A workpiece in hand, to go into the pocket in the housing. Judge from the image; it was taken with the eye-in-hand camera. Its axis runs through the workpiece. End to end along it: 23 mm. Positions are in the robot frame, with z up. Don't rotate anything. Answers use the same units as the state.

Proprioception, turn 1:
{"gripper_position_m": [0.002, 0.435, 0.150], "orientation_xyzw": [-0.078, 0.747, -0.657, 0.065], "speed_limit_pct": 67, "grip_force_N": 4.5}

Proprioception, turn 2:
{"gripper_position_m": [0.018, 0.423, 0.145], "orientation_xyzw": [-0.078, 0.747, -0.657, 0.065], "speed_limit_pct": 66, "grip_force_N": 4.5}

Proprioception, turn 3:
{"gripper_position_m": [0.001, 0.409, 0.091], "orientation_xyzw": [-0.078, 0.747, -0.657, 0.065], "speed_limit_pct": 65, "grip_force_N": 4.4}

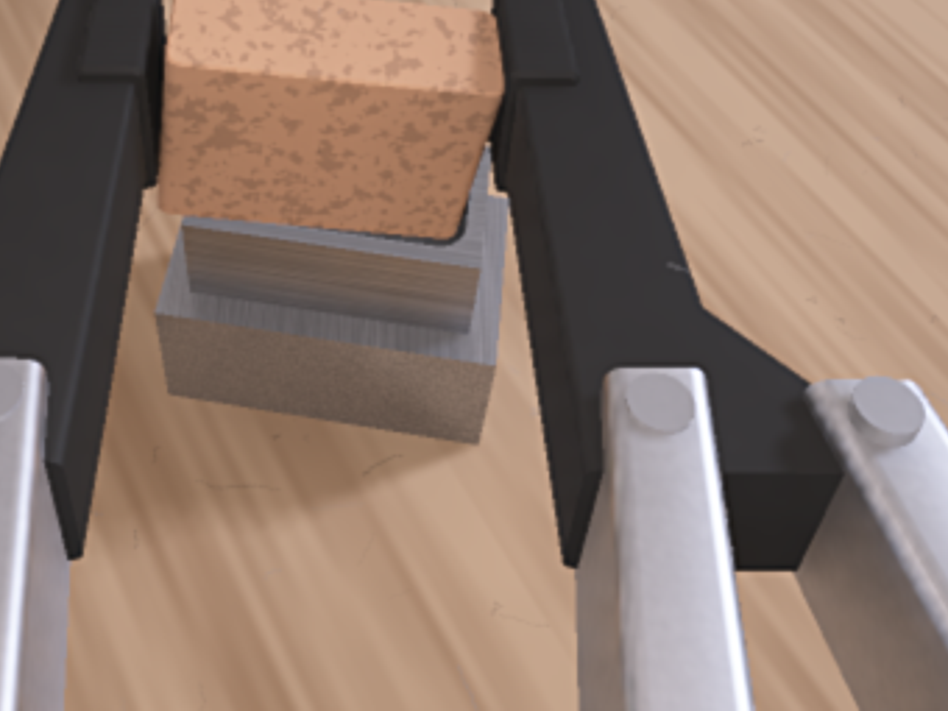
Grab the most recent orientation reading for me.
[-0.078, 0.747, -0.657, 0.065]
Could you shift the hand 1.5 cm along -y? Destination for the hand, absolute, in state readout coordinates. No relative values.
[0.001, 0.394, 0.091]
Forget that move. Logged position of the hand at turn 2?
[0.018, 0.423, 0.145]
